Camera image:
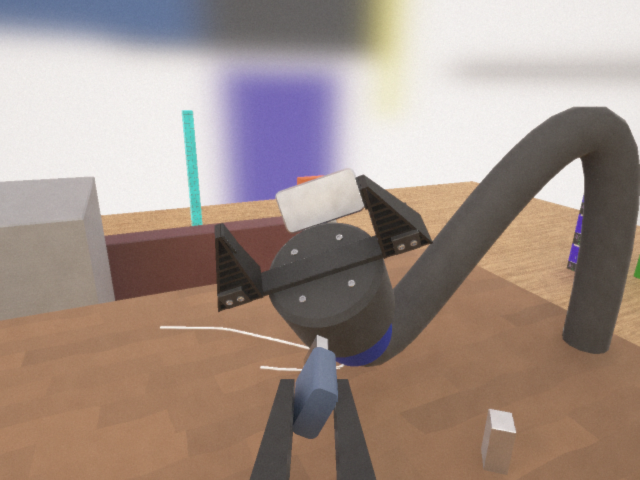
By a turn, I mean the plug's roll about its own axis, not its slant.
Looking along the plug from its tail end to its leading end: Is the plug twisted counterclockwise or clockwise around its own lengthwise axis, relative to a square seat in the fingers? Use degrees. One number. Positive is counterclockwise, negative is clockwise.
-25.0

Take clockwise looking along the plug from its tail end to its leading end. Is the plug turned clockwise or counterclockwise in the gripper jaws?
clockwise

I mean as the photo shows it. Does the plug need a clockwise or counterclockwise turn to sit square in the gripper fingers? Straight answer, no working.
counterclockwise

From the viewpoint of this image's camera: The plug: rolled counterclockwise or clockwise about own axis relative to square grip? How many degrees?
25.0° clockwise
